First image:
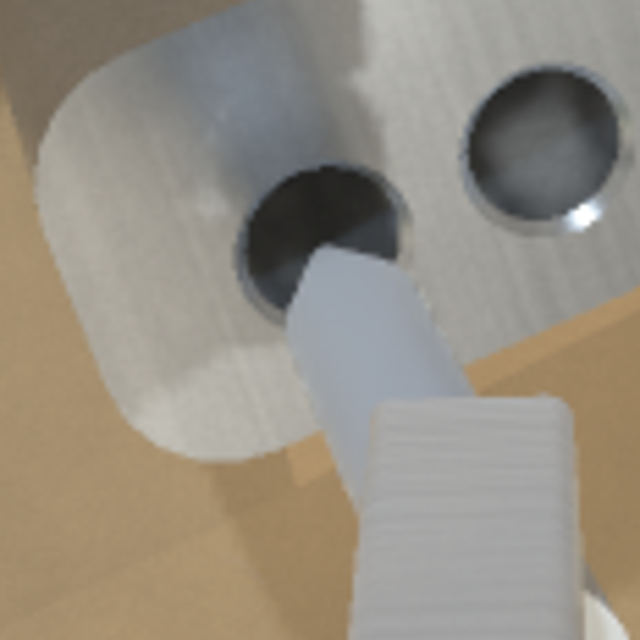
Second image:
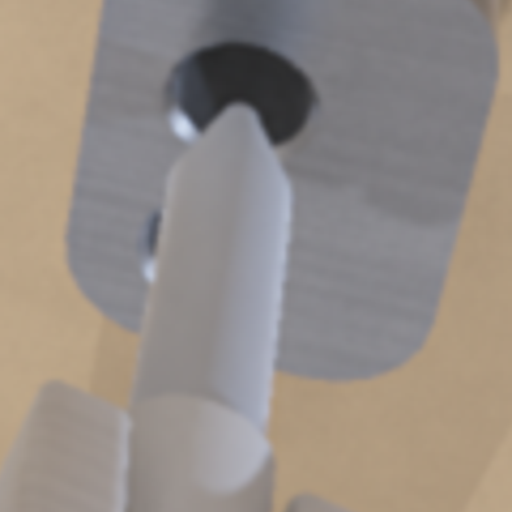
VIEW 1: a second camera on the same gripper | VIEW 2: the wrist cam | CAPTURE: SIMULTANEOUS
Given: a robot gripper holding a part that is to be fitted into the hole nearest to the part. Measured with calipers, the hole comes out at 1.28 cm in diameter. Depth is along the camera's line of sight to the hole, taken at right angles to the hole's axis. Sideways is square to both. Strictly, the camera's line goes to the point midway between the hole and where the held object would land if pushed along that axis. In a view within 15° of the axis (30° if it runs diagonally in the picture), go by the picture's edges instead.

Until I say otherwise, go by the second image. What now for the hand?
It's lined up and straight, so slide it straight in.
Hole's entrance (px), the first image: [325, 248]
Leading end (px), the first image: [326, 262]
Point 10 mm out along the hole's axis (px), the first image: [355, 310]
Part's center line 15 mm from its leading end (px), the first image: [373, 360]
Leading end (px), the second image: [240, 115]
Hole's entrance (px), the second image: [241, 104]
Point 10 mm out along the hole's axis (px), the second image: [230, 179]
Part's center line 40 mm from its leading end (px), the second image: [189, 470]
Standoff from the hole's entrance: 2.0 mm
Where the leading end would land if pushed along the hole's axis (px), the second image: [242, 100]
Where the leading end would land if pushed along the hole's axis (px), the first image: [320, 250]
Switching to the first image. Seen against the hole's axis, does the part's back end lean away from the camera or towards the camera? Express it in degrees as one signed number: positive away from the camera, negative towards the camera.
0
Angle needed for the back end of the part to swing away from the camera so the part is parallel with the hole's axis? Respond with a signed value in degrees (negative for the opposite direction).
0
